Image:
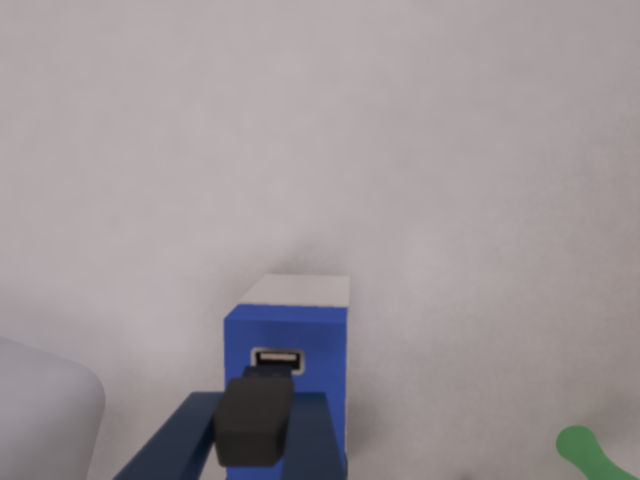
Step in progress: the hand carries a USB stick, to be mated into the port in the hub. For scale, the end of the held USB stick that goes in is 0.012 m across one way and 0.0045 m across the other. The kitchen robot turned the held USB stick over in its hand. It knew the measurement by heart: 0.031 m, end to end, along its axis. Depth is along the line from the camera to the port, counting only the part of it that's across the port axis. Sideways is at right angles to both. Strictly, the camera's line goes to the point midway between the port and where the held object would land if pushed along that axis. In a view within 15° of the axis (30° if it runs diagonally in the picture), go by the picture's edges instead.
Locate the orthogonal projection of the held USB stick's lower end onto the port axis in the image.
(272, 373)
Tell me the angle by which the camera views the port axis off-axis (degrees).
25°
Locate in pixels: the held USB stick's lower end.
(268, 373)
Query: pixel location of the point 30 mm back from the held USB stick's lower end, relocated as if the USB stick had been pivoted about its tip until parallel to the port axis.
(236, 443)
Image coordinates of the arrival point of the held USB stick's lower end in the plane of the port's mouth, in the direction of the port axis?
(274, 360)
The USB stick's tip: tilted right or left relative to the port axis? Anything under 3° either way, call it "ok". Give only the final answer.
Left
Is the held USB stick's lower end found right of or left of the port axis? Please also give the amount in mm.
Left, 0.8 mm
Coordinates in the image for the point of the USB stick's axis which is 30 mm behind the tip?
(247, 445)
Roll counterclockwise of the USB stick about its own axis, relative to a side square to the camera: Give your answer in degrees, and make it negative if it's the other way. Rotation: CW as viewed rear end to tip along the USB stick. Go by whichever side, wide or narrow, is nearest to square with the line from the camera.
16
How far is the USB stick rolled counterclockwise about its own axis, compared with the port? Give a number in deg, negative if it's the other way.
1
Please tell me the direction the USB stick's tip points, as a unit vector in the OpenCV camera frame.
[0.01, -0.13, 0.99]
